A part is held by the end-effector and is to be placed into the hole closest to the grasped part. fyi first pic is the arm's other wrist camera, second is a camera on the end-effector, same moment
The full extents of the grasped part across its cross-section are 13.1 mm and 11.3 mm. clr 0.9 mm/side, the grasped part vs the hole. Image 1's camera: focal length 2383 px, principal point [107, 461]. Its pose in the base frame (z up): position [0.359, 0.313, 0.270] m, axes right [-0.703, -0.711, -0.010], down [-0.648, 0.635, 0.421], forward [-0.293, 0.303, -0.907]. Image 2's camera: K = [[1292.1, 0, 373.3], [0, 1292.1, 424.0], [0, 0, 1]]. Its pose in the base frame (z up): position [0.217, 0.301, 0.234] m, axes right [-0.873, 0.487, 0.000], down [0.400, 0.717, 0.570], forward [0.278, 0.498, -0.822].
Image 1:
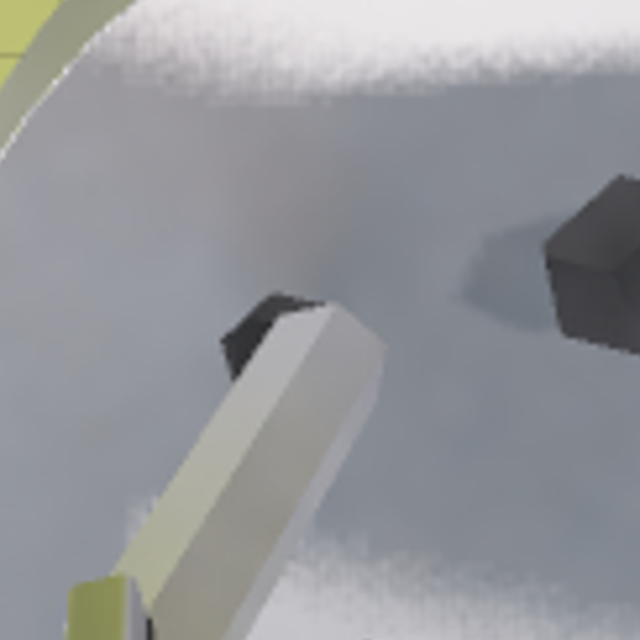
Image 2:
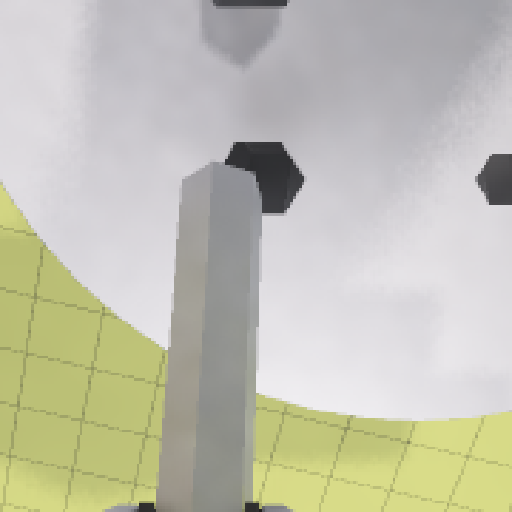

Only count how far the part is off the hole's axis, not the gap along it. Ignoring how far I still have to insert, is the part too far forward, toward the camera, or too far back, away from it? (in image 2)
It's too far forward.

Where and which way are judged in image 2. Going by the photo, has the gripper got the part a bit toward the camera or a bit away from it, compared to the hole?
A bit toward the camera, 3.1 mm.

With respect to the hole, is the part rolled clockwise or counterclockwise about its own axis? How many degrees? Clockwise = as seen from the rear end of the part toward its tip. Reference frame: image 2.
23.0° clockwise

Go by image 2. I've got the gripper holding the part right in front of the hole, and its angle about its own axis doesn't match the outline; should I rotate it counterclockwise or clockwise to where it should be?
Rotate it 23.0° counterclockwise.

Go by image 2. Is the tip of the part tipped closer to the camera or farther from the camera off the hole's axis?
closer

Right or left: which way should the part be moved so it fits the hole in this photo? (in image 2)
right
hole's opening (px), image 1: [288, 356]
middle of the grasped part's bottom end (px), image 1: [328, 358]
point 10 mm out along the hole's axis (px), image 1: [294, 394]
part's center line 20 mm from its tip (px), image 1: [268, 458]
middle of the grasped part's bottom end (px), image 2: [222, 191]
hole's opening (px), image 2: [260, 179]
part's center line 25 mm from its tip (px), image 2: [215, 316]
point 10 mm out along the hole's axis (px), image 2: [255, 205]
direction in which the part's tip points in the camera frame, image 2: [-0.02, -0.83, 0.56]
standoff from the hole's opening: 14.2 mm
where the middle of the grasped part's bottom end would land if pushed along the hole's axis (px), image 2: [230, 154]
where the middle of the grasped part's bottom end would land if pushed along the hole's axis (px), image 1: [318, 307]

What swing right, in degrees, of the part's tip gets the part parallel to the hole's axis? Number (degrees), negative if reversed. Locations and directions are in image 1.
-21.3
